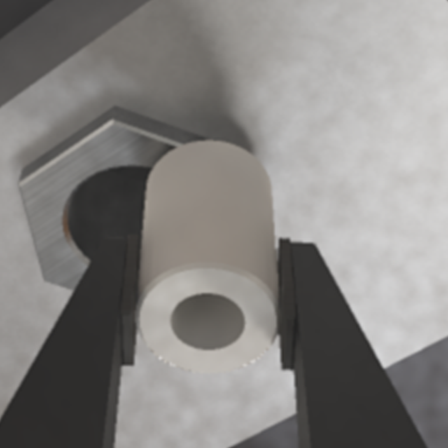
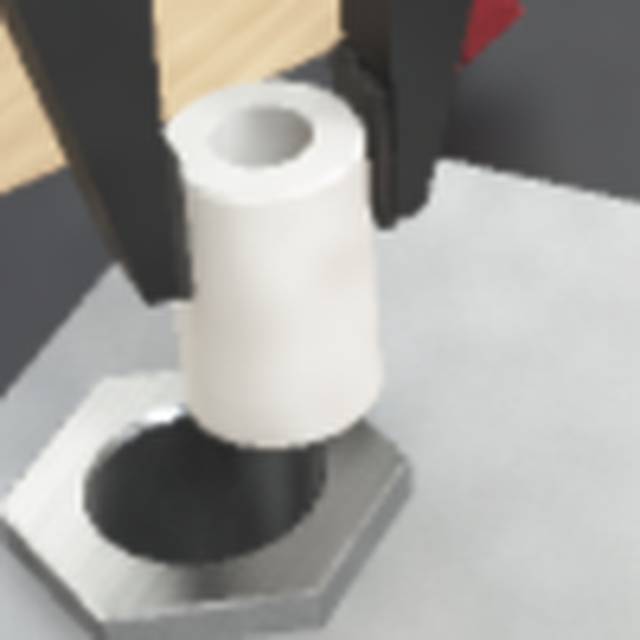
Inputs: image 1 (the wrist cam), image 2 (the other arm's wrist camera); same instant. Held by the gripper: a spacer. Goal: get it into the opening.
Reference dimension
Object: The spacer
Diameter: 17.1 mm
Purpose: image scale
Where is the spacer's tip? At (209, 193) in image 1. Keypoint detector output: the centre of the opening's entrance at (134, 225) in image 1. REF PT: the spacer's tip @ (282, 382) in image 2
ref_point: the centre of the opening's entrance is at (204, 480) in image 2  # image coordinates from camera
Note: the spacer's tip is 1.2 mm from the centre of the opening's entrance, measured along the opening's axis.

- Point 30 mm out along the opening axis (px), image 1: (115, 374)
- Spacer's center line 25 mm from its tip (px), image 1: (207, 313)
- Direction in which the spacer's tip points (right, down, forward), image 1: [0.07, -0.51, 0.86]
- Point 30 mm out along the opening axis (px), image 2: (168, 200)
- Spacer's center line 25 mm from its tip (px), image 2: (262, 151)
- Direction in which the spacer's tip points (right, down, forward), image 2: [-0.01, 0.84, 0.54]
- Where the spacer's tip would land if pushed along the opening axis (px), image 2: (283, 392)
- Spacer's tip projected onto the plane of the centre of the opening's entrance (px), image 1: (209, 188)

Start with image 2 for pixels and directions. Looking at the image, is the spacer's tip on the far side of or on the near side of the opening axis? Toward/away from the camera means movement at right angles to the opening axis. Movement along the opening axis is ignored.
Far side

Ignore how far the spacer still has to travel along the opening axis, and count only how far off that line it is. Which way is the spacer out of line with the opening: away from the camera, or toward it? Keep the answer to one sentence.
It is out of line away from the camera.

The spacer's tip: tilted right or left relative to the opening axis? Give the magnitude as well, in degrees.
Left, 1°

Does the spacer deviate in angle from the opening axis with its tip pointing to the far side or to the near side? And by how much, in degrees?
0°

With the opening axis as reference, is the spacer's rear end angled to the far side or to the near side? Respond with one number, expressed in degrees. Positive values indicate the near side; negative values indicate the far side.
0

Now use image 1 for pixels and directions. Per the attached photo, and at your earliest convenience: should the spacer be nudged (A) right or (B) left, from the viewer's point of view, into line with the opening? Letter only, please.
B
